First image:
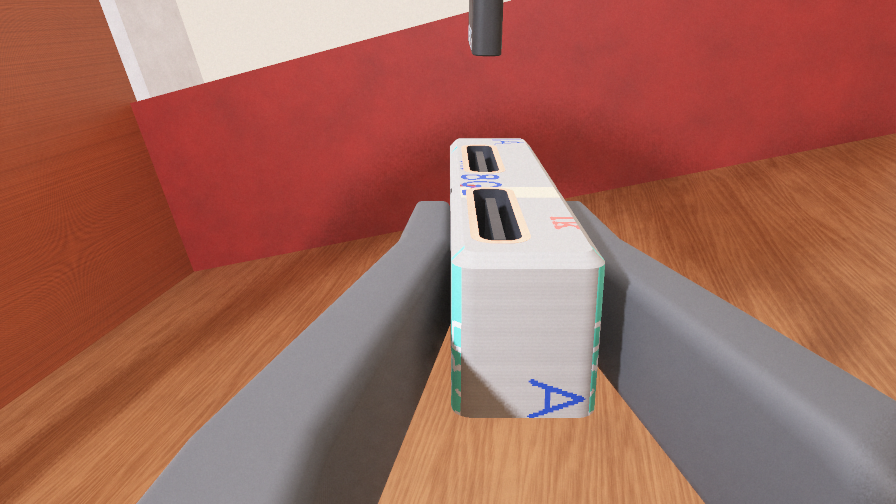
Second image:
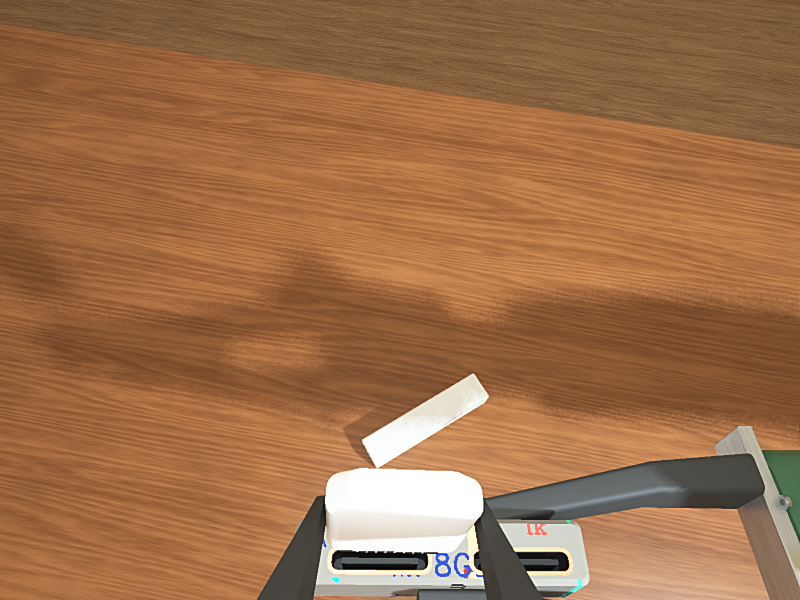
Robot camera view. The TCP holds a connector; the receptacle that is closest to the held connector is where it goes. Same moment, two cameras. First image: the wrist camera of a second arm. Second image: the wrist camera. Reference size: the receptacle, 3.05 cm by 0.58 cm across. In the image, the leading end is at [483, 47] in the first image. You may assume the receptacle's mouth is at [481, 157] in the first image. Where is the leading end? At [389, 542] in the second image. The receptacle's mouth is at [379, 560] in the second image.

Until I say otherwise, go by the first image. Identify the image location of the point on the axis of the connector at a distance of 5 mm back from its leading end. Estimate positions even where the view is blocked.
[484, 21]
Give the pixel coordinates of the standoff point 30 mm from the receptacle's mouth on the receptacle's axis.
[483, 9]
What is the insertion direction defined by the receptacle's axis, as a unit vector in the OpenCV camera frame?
[0.00, 0.95, 0.31]
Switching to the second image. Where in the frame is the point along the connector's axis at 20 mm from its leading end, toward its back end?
[396, 522]
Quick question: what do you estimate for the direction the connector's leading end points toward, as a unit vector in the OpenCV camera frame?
[-0.10, 0.61, 0.79]
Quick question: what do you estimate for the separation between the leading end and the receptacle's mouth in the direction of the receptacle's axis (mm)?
22.6
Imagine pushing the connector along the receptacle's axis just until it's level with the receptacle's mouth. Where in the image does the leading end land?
[388, 560]
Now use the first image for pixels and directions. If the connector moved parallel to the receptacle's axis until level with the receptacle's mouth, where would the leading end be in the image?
[481, 159]
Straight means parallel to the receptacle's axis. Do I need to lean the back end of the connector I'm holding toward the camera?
No.
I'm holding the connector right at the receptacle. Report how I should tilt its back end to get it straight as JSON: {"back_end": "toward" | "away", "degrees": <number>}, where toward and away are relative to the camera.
{"back_end": "away", "degrees": 3.6}
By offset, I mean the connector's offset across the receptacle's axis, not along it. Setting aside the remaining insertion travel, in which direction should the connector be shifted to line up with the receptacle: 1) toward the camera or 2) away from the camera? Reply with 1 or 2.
2
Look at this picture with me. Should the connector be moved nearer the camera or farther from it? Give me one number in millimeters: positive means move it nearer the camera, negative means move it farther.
-2.6 mm
